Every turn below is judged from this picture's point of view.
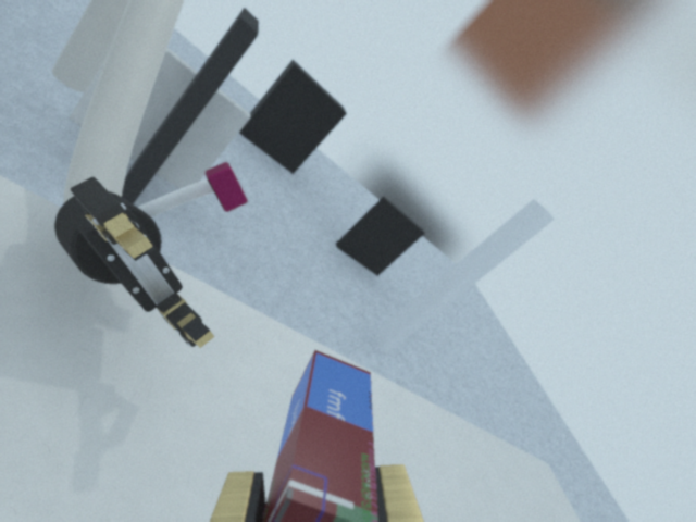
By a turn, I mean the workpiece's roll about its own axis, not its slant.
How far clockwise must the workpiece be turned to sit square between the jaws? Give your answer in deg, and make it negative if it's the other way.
-25
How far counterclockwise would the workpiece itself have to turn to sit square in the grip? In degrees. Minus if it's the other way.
+25
